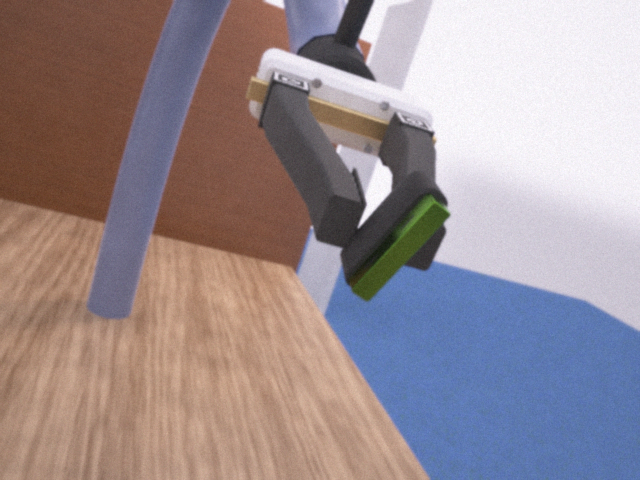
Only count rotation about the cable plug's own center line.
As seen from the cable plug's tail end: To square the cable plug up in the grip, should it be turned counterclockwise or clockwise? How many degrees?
20° clockwise
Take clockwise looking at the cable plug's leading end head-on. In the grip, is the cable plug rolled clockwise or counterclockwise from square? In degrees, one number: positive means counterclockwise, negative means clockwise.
-20
